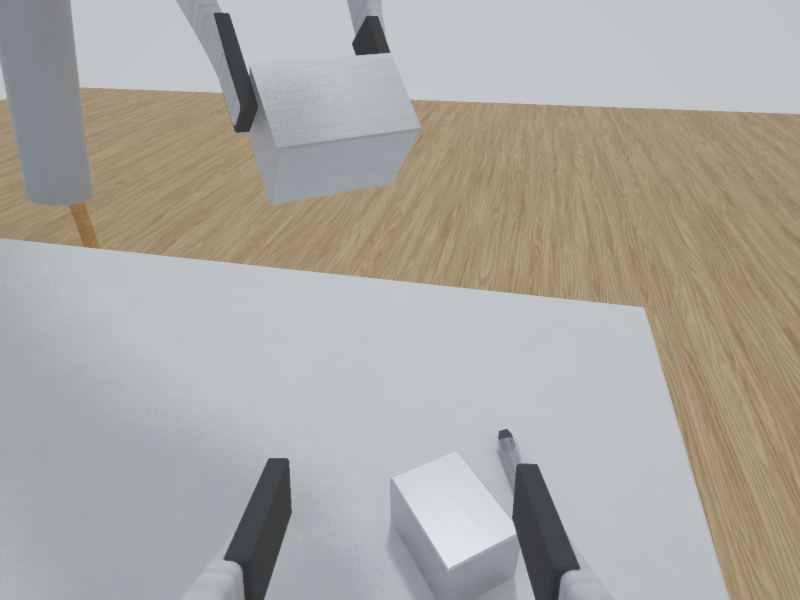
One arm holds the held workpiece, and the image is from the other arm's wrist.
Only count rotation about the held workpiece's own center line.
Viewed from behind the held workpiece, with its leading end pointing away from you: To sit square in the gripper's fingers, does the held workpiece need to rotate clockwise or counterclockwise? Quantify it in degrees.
counterclockwise, 7 deg
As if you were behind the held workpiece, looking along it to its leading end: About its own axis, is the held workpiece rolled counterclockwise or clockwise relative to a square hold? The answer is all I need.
clockwise
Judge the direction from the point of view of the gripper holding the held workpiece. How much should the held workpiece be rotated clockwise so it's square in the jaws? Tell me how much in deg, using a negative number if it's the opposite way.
-7
